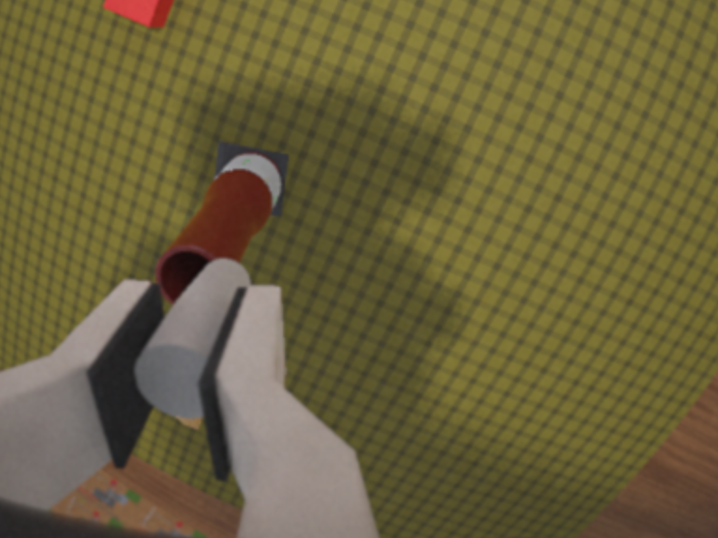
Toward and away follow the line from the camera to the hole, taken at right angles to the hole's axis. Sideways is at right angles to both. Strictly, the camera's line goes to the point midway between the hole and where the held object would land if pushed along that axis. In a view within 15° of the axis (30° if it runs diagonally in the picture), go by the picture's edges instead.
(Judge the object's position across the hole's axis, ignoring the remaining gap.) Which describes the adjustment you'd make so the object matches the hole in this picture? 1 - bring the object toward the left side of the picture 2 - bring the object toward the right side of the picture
1
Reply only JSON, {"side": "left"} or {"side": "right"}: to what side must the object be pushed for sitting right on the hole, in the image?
{"side": "left"}
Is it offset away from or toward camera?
Toward
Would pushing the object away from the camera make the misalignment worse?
No
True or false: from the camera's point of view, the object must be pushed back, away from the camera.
True
